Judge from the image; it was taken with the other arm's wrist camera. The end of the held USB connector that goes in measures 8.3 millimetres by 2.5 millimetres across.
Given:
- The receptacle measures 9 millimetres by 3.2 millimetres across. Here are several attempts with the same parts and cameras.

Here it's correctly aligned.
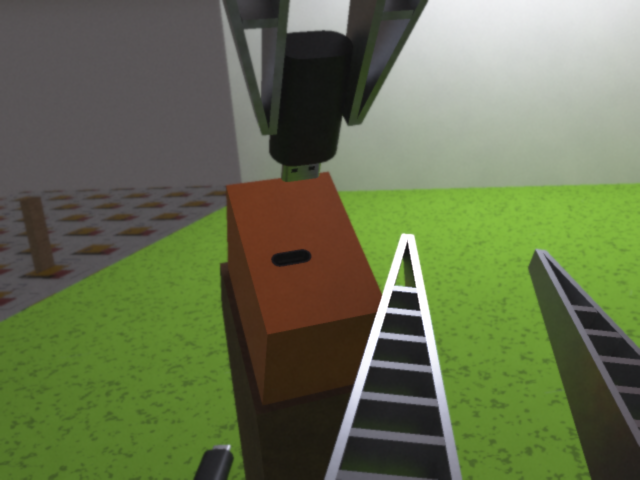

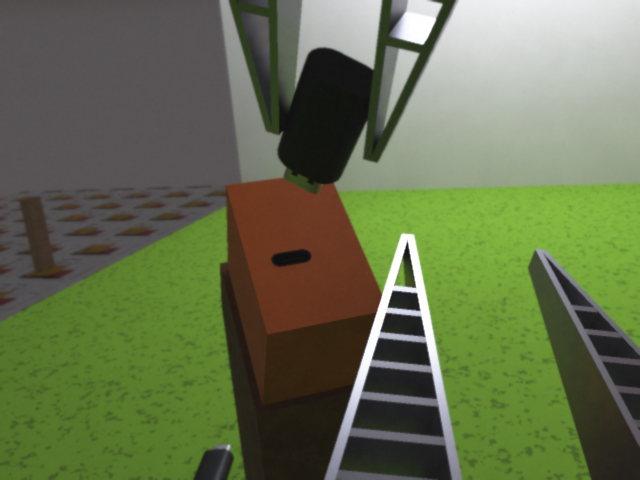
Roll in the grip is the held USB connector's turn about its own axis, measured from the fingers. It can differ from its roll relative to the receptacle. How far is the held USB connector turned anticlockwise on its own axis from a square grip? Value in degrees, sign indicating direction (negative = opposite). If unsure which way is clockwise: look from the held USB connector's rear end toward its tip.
-1
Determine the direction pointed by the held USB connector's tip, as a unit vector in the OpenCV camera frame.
[-0.25, 0.52, 0.81]
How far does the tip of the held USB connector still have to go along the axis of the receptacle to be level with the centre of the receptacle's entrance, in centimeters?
2.67 cm

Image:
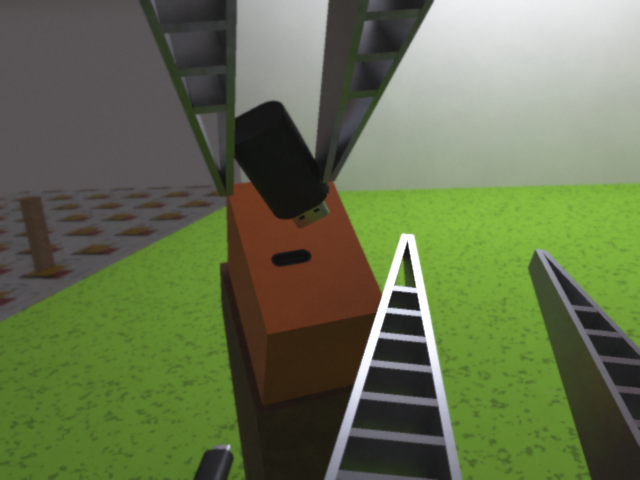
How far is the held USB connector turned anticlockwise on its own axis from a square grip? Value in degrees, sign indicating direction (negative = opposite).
-1
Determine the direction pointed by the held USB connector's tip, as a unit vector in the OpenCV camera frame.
[0.36, 0.57, 0.74]
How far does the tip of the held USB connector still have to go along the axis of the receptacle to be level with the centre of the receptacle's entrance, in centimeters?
1.30 cm

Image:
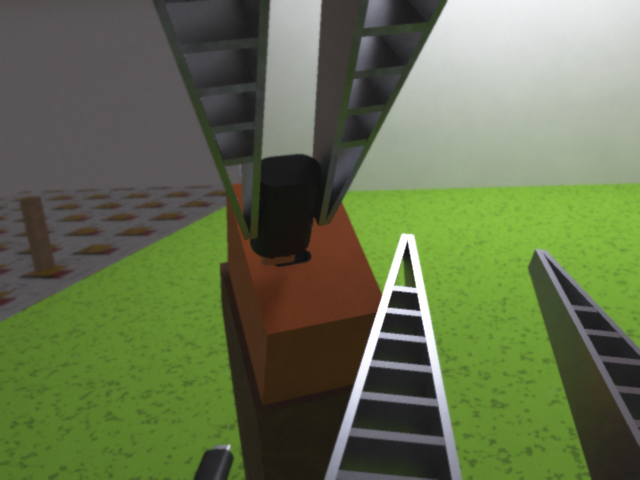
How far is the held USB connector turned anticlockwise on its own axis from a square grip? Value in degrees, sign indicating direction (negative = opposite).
-4
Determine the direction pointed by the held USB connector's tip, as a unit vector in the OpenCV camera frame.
[-0.12, 0.60, 0.79]
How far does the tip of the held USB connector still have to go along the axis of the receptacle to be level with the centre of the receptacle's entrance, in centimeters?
0.14 cm

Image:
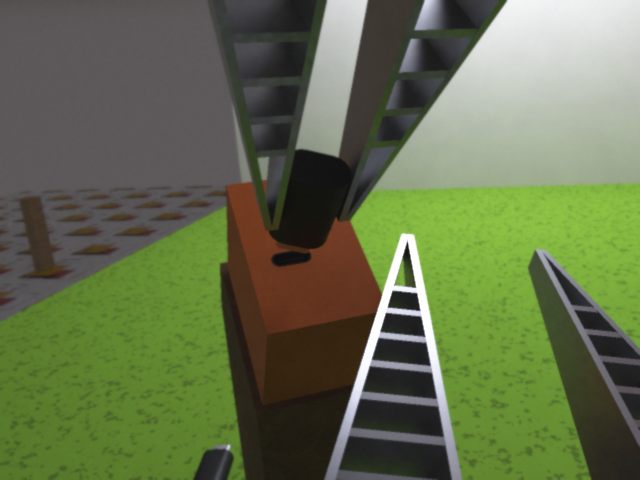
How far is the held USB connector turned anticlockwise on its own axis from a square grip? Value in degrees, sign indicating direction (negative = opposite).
-22
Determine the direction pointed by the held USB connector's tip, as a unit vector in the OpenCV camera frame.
[-0.19, 0.49, 0.85]
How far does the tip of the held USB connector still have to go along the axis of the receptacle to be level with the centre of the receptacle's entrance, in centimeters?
0.46 cm

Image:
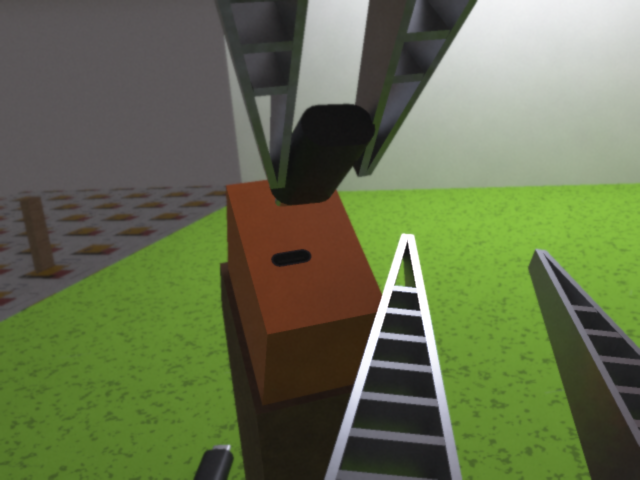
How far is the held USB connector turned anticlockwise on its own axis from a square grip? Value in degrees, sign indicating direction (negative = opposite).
-1
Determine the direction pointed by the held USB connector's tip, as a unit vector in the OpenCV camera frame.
[-0.29, 0.35, 0.89]
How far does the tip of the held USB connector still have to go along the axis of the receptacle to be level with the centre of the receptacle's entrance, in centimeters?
2.11 cm

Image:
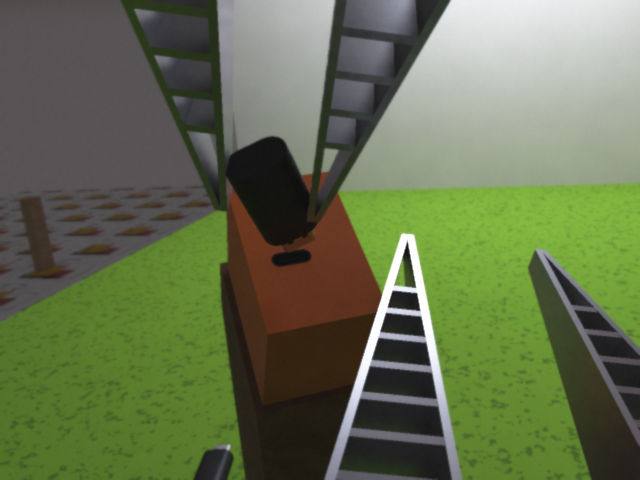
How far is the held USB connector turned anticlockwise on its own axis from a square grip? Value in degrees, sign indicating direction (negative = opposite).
26
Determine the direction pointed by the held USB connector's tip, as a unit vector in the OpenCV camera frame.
[0.26, 0.55, 0.80]
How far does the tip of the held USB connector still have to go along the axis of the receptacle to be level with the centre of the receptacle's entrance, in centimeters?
0.49 cm

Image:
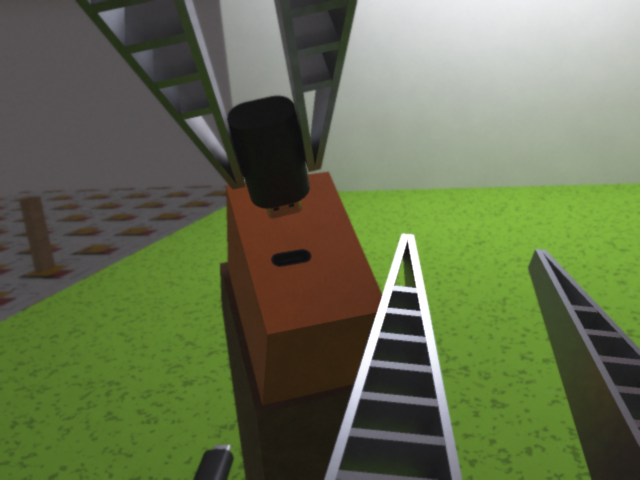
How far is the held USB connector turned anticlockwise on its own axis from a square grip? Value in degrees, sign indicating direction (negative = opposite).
0
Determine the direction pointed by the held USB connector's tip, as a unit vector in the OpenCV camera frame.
[0.11, 0.59, 0.80]
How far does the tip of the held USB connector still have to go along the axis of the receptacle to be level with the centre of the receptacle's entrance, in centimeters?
0.98 cm
